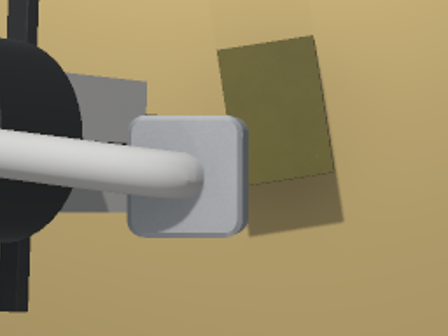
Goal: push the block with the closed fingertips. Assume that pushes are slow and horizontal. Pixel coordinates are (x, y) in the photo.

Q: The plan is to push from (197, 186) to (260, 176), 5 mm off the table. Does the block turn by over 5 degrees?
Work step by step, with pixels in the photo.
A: In the photo, it goes mostly right.
The center of mass is at (276, 112).
The push's line passes below the center of mass.
Pushing right, below the center of mass, turns it counterclockwise.
Answer: Yes.
